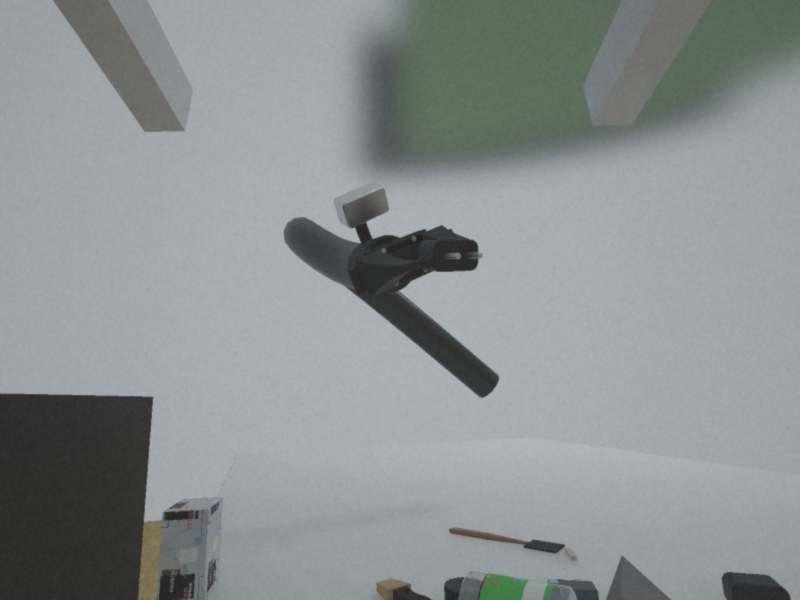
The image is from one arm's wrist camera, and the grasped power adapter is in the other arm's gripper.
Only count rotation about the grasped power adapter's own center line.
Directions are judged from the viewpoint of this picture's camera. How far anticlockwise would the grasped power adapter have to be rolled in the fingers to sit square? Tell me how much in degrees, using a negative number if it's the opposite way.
19.3
